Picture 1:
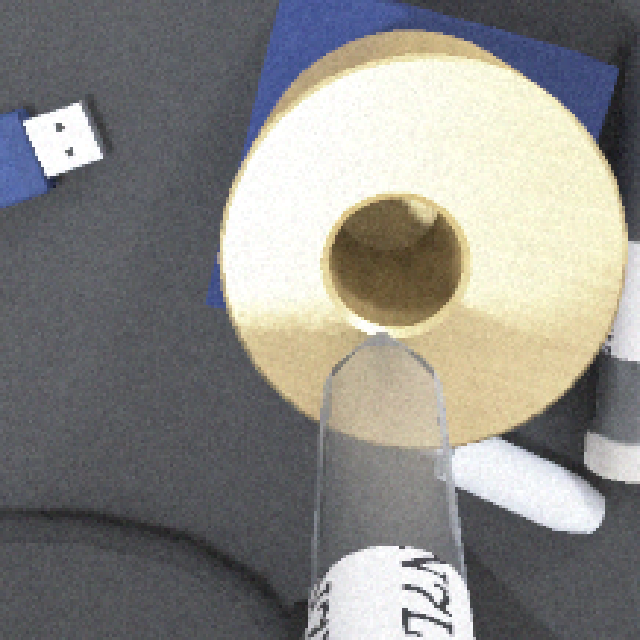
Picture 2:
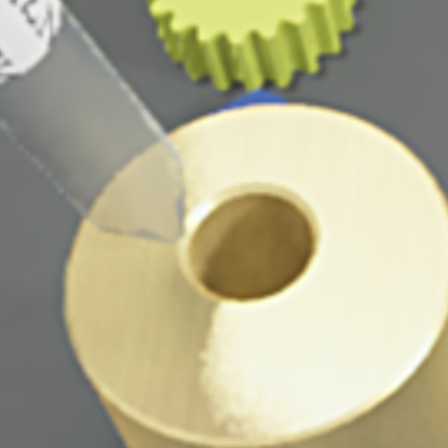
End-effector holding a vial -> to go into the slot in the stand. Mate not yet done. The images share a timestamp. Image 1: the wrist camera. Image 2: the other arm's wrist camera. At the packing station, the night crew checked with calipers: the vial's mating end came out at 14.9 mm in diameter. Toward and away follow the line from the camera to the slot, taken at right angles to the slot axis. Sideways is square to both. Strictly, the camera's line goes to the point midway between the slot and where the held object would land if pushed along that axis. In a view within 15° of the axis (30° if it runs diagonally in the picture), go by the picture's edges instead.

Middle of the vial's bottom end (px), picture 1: (381, 343)
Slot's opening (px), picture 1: (396, 265)
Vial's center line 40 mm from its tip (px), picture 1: (387, 543)
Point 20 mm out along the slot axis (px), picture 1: (401, 309)
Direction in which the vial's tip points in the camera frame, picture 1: [-0.06, -0.39, 0.92]
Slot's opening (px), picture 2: (249, 241)
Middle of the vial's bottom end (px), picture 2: (173, 232)
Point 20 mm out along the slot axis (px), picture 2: (220, 161)
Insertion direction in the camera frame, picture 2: [0.08, 0.51, 0.86]
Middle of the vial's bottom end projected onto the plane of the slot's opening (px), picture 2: (179, 246)
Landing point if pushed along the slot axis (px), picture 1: (380, 335)
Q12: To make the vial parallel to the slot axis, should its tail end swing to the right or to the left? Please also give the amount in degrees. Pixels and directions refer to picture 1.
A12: Right, 1°
